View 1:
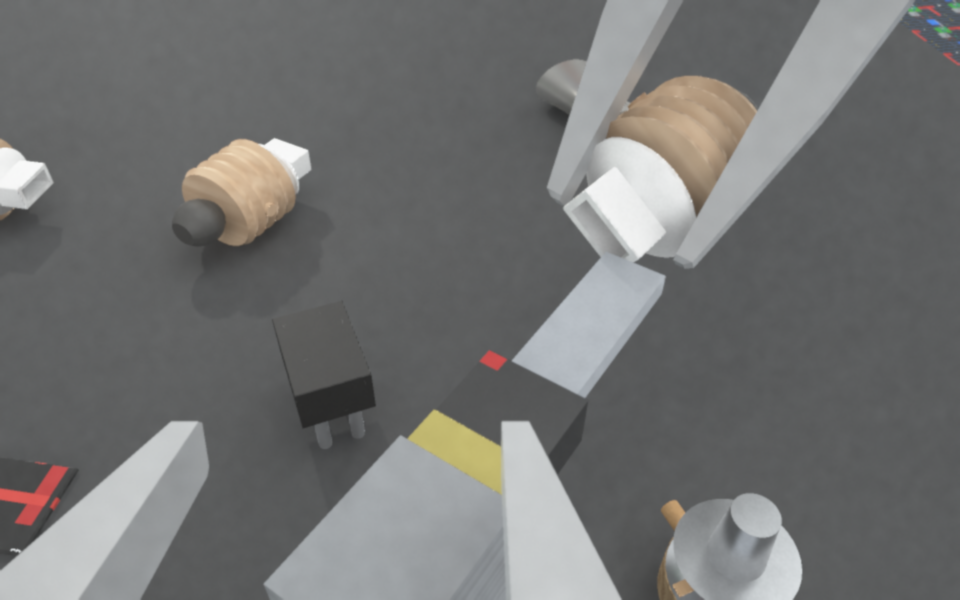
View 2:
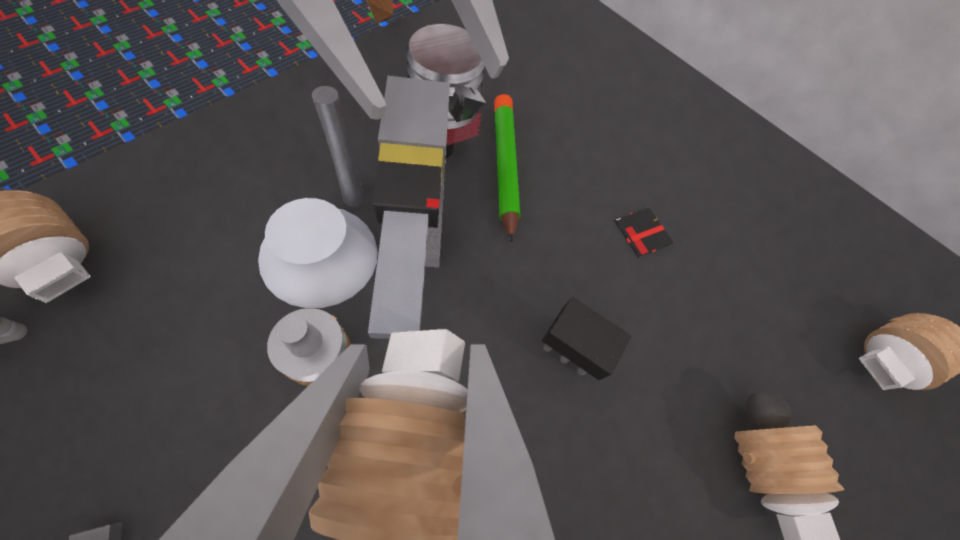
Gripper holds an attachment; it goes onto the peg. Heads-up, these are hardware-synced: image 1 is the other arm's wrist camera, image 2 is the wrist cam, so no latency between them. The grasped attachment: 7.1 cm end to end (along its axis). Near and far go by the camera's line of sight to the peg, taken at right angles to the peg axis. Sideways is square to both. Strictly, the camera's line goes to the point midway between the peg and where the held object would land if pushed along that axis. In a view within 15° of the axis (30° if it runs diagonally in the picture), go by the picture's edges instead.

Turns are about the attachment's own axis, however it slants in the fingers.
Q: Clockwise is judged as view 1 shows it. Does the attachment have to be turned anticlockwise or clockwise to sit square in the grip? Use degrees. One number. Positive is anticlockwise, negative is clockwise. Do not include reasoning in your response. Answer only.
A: 28
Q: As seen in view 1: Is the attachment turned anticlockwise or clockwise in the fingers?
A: Clockwise
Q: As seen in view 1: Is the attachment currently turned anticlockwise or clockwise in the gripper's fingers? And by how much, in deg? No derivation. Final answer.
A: Clockwise, 28°
